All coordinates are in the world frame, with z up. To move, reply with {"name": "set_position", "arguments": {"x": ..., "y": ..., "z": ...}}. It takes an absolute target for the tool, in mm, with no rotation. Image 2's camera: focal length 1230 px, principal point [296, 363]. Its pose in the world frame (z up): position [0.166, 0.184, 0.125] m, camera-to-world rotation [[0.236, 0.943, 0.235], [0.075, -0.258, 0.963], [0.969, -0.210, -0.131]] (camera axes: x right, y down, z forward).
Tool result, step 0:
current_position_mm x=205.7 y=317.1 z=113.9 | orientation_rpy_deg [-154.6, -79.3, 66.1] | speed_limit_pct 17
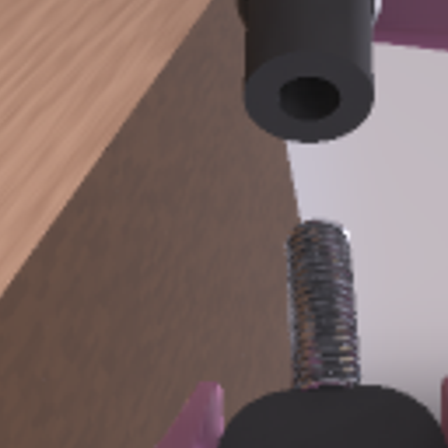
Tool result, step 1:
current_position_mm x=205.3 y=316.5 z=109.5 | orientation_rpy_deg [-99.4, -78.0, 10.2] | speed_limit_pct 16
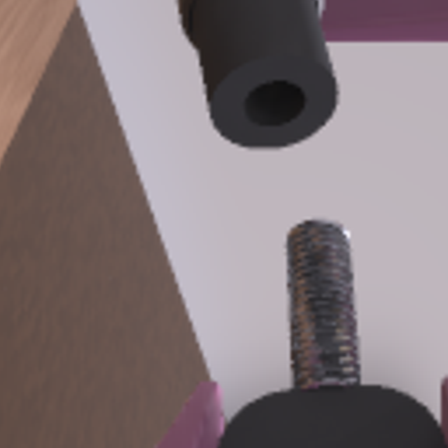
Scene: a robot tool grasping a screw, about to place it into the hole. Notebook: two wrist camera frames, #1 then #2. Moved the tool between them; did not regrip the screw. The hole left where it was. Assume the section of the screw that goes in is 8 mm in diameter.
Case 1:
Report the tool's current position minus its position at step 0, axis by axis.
x=-0.4 y=-0.6 z=-4.4
